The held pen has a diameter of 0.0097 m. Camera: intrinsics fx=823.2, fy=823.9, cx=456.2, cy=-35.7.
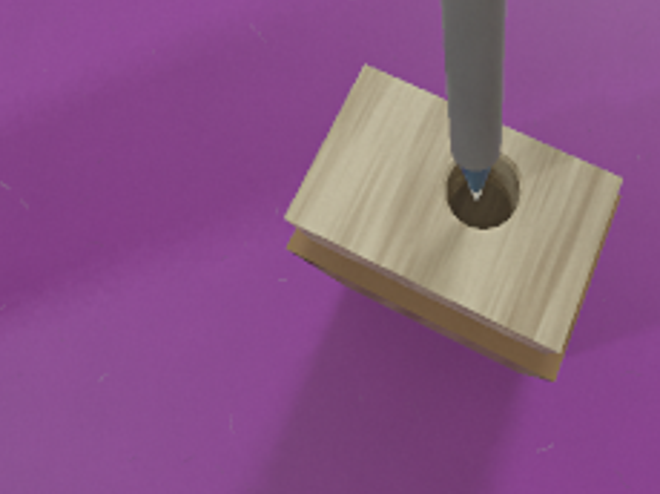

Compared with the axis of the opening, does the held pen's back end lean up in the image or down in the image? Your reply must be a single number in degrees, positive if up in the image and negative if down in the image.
14.9
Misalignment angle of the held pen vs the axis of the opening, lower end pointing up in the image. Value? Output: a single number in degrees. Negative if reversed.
-14.9
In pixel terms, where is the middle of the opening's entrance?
(483, 189)
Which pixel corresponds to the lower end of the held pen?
(476, 197)
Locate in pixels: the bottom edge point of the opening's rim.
(483, 228)
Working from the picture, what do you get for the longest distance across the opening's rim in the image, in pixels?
77 px
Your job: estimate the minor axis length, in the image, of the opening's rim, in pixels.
74 px
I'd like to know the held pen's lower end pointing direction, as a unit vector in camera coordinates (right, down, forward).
[0.03, 0.65, 0.76]
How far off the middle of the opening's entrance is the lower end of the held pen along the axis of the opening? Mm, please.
Can't tell exactly when looking along the axis: about 0 to 18 mm. A side view would settle it.
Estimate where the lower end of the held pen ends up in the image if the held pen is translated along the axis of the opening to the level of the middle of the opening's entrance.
(476, 198)
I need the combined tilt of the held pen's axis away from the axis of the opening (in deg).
15.0°
